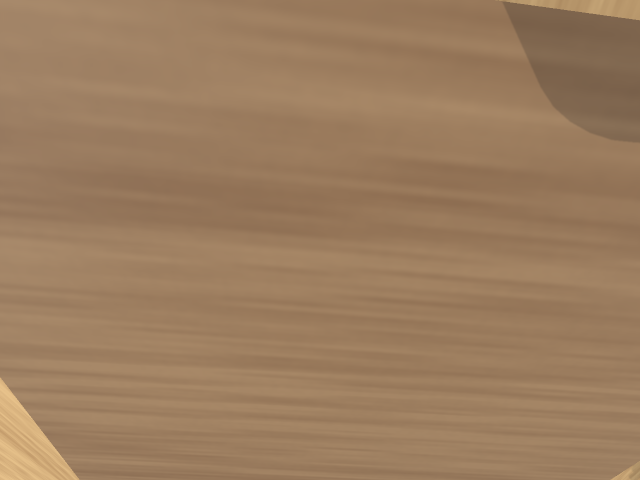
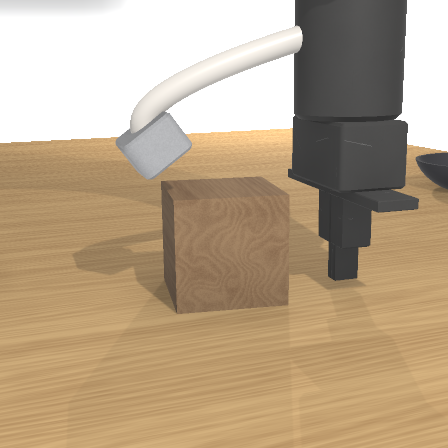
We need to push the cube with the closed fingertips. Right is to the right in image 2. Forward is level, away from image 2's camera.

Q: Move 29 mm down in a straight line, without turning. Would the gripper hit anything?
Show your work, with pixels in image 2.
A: Path of the gripper's tip: (342, 277) to (341, 321)
Height above the table: 6 mm to -23 mm
After 6 mm, a finger hits the table at (330, 287).
Answer: Yes
